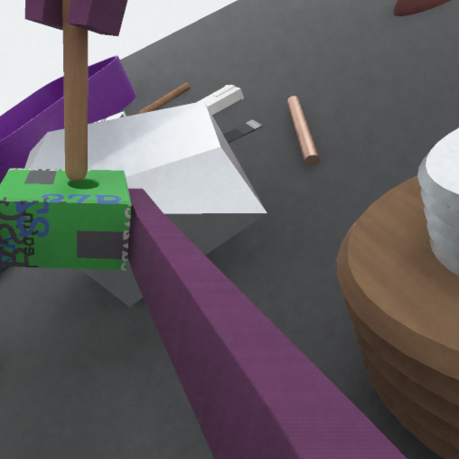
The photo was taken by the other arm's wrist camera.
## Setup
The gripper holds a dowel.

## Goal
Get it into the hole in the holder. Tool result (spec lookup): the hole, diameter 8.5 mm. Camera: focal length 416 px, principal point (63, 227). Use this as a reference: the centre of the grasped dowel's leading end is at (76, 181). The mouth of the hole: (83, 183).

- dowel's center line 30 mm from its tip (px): (75, 65)

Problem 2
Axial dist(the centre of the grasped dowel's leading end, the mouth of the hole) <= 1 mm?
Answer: yes
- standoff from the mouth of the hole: 0 mm
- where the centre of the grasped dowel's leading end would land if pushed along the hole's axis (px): (76, 181)
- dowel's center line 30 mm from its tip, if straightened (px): (77, 66)

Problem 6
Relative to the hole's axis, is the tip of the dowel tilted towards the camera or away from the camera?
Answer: towards

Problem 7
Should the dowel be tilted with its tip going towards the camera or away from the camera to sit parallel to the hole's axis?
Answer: away

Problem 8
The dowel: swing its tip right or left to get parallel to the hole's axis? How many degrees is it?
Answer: left, 1.0°
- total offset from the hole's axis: 2 mm
